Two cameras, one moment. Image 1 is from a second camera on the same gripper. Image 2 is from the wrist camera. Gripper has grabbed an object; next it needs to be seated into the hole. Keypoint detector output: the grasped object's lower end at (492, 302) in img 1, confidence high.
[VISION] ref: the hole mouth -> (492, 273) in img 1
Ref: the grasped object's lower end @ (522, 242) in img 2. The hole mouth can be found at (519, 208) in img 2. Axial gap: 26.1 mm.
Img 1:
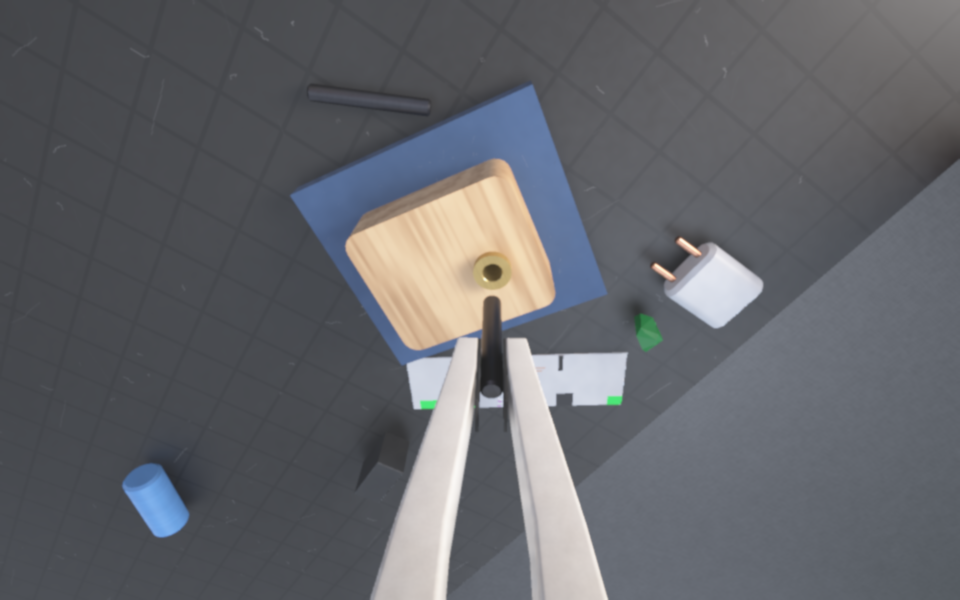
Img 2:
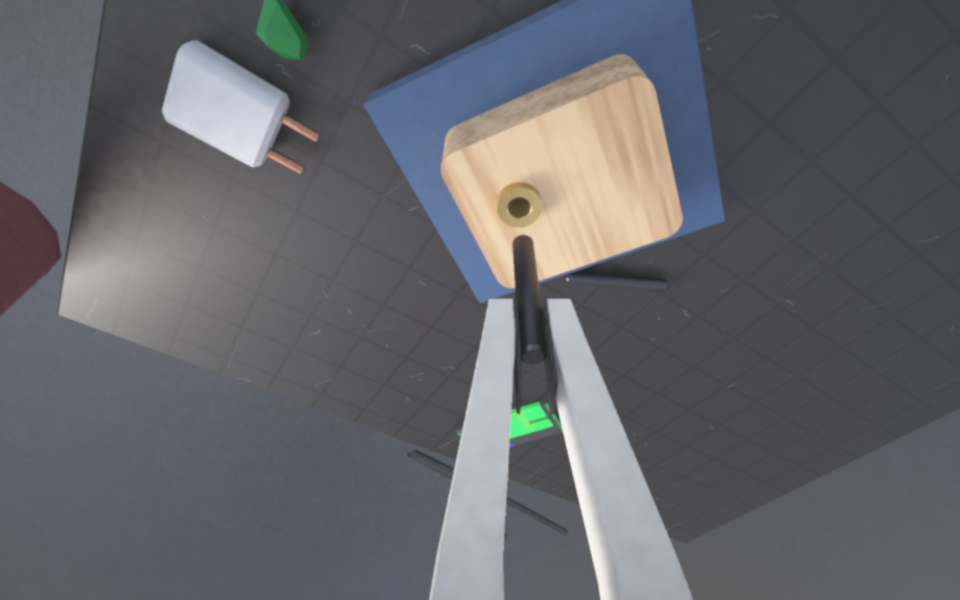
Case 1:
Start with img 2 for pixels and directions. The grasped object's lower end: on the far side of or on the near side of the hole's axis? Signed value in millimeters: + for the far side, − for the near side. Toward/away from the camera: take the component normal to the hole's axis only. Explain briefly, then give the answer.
Img 2: leading end at (522, 242), hole at (519, 208)
Img 1: leading end at (492, 302), hole at (492, 273)
Let g be the gap along the axis, d the offset away from img 2's camera, and s the offset to the right in img 2
s ≈ 0.1 mm
In img 2 it looks 12.6 mm out along the axis: 0.5 g + 0.87 d = 12.6
In img 1 it looks 12.6 mm out along the axis: 0.47 g - 0.88 d + 0.11 s = 12.6
Solving: g = 26.0 mm, d = -0.4 mm
Final answer: -0.4
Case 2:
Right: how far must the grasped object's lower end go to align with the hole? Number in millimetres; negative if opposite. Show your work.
Leading end at (522, 242), hole at (519, 208)
Gap along the axis ≈ 26.1 mm
Pushed straight in, it lands at (519, 207)
Its miss has a component of 0.1 px right
Scale that way ≈ 2.44 px/mm
Offset = 0.1 / 2.44 = 0.0 mm
Final answer: 0.0
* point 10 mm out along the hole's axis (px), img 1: (492, 283)
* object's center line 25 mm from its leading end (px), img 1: (491, 334)
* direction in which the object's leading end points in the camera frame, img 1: [0.01, -0.52, 0.85]
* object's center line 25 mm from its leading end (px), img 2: (526, 283)
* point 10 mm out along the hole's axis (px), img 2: (520, 220)
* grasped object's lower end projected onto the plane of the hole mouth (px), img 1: (492, 274)
